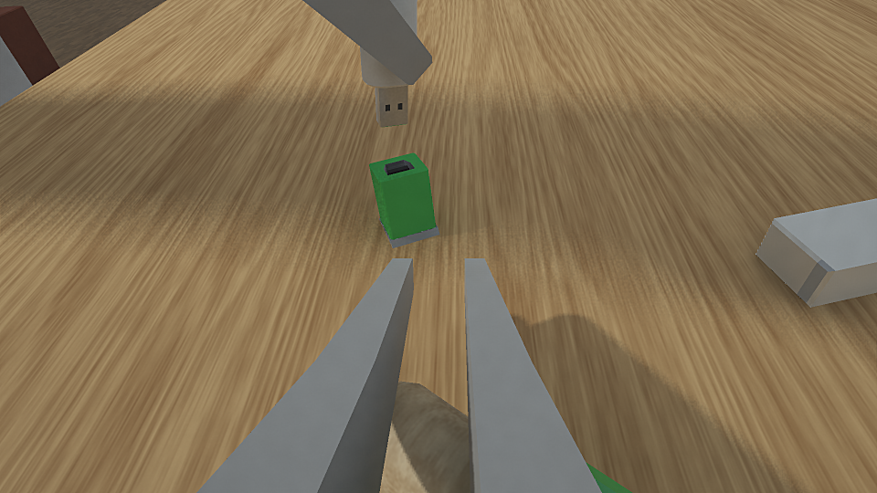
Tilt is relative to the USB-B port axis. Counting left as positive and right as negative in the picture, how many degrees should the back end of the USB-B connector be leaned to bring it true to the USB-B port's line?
7°
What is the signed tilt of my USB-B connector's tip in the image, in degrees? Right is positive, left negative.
-7°
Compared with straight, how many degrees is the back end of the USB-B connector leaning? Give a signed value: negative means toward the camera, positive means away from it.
-6°
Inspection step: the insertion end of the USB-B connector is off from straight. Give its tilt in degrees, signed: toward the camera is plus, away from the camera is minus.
-6°
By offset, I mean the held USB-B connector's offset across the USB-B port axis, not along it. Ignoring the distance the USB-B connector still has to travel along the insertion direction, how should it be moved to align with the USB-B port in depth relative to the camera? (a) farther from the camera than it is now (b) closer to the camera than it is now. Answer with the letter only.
a
